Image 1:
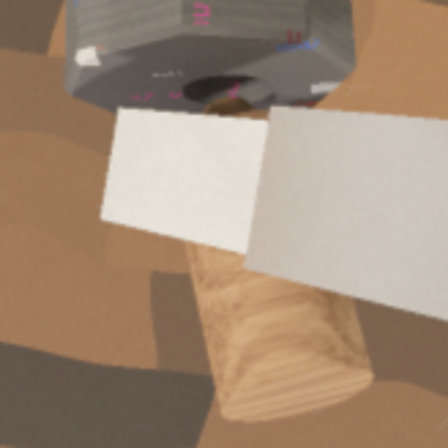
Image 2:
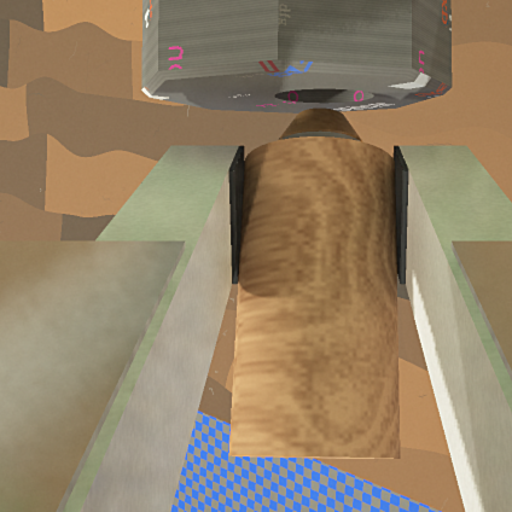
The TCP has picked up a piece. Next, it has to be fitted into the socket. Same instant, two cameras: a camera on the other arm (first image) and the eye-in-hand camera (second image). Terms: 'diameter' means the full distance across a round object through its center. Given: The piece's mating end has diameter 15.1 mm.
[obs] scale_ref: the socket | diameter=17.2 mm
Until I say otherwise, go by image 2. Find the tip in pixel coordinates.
(320, 118)

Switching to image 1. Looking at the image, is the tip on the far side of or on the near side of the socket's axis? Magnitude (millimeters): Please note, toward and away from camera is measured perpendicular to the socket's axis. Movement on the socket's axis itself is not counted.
0.5 mm to the near side

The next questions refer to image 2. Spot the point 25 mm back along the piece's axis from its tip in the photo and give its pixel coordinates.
(318, 260)

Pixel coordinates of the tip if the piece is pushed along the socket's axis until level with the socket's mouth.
(320, 96)

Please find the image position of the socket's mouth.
(324, 96)

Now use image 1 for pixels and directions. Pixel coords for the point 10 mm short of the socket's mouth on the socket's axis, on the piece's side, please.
(229, 142)

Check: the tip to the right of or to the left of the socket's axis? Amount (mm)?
0.4 mm left

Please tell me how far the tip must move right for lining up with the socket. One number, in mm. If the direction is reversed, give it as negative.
0.4

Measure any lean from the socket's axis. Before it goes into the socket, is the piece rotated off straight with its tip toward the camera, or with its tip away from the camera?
It's rotated with its tip away from the camera.

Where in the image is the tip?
(226, 109)

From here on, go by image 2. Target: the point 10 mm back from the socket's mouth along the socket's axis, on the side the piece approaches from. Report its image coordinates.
(324, 154)

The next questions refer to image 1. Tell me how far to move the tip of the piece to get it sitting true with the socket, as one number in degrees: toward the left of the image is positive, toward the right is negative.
-11°

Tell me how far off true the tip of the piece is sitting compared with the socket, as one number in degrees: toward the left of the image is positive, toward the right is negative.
11°

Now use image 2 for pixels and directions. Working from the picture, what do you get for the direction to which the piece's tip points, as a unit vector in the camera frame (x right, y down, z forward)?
[0.02, -0.94, 0.35]

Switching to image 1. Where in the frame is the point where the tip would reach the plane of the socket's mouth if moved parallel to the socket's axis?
(225, 89)

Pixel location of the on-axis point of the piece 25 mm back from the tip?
(257, 231)

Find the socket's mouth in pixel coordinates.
(227, 90)

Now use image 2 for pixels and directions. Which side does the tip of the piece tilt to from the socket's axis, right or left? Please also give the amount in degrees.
1 degree right

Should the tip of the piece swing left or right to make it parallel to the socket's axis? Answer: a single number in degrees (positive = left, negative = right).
1
